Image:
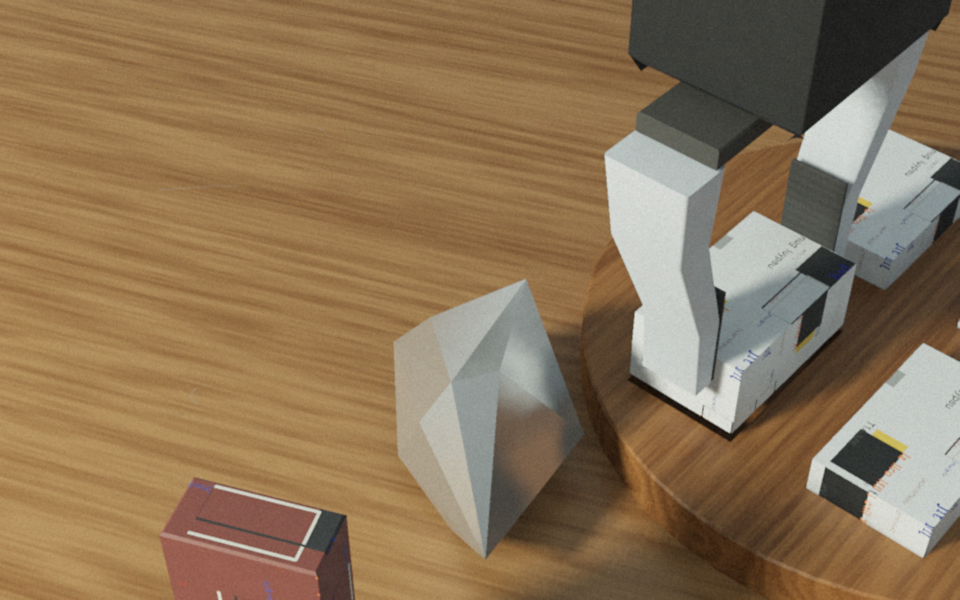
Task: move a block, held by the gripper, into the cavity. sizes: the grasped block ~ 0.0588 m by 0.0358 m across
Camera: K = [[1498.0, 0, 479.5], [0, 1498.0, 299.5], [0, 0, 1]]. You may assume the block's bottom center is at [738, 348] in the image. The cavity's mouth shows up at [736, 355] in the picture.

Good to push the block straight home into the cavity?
Yes. It's lined up and straight, so guide it straight in.

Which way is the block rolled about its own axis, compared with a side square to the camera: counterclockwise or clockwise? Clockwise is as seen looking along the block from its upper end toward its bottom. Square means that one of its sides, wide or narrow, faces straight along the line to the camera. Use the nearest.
clockwise

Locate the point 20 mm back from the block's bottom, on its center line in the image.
[746, 299]

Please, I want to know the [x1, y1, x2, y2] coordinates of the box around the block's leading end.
[629, 271, 842, 433]

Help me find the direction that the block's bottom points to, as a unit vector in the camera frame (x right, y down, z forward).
[0.00, 0.73, 0.68]

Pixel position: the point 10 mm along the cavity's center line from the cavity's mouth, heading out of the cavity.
[740, 331]

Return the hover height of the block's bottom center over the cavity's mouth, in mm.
2.5 mm

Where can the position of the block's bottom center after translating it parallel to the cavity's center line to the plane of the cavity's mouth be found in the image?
[737, 354]

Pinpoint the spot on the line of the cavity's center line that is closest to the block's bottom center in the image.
[737, 349]

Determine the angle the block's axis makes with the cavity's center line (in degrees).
0 deg
